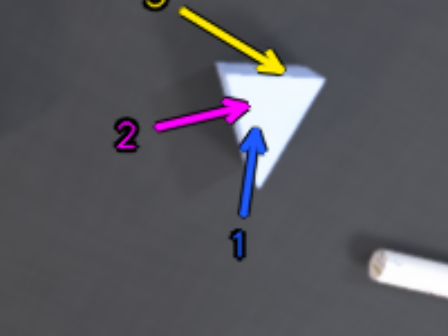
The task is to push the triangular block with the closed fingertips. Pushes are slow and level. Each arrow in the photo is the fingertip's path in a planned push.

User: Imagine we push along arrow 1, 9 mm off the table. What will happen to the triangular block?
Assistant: It slides along with almost no turn.
